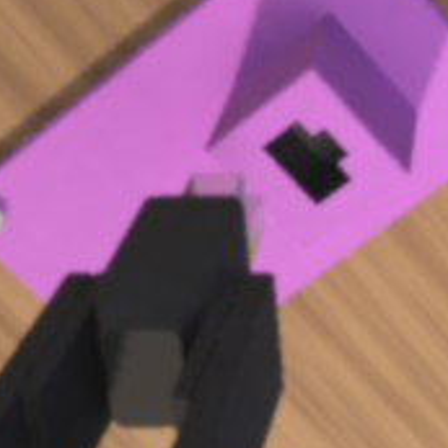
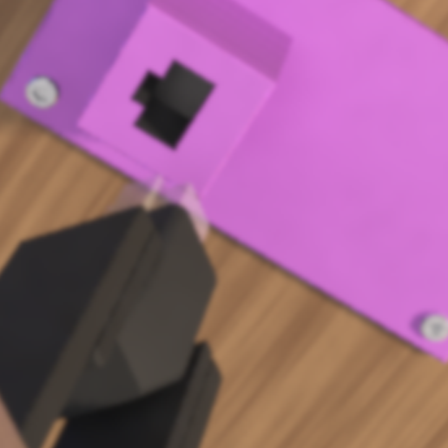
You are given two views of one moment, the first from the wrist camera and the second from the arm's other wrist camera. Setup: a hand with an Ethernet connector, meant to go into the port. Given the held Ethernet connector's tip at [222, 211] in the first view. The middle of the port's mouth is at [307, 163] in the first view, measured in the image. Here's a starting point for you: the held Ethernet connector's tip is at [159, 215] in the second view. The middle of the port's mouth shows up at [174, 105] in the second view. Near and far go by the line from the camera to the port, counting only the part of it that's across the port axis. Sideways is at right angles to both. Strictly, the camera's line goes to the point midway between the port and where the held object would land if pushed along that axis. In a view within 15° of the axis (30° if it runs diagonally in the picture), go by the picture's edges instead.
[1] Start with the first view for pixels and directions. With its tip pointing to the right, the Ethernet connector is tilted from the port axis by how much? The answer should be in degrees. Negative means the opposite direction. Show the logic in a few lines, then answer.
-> Tip at [222, 211]
30 mm back along its center line: [174, 316]
If it were straight, that would be at [179, 322]
The difference has a component of 6.1 px to the left
At about 8.93 px/mm, that's 6.1 / 8.93 = 0.7 mm
Its back end leans asin(0.7 / 30) = 1° that way, so its tip points to the right
Final answer: 1
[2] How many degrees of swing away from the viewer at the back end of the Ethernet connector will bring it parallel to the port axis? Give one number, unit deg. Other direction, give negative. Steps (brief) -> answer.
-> Tip at [222, 211]
30 mm back along its center line: [174, 316]
If it were straight, that would be at [179, 322]
The difference has a component of 3.9 px toward the viewer
At about 7.45 px/mm, that's 3.9 / 7.45 = 0.5 mm
Its back end leans asin(0.5 / 30) = 1° that way, so its tip points away from the viewer
Final answer: 1
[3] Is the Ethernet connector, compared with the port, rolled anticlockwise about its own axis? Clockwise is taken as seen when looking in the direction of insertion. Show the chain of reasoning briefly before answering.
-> Across its tip, its midline runs from [189, 211] to [255, 211]
Matched to the port, that would run from [198, 230] to [247, 192]
So it's rolled about 38° clockwise
Final answer: No
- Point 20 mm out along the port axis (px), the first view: [289, 223]
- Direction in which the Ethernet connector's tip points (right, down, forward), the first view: [-0.02, -0.43, 0.90]
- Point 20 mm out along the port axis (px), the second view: [147, 151]
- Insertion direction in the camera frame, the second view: [-0.03, -0.38, 0.92]
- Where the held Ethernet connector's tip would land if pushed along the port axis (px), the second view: [184, 163]
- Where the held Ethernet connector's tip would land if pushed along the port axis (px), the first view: [245, 151]
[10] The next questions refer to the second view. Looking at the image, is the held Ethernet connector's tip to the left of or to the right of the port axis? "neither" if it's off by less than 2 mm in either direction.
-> Right
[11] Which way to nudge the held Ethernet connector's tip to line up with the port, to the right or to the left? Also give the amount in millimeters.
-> 5.2 mm left
